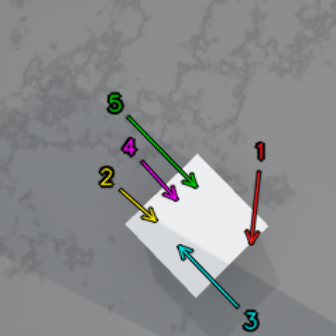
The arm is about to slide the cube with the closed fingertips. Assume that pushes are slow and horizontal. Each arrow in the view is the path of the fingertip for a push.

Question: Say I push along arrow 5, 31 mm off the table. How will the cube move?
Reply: It slides, and turns clockwise by about 20° (seen from above).
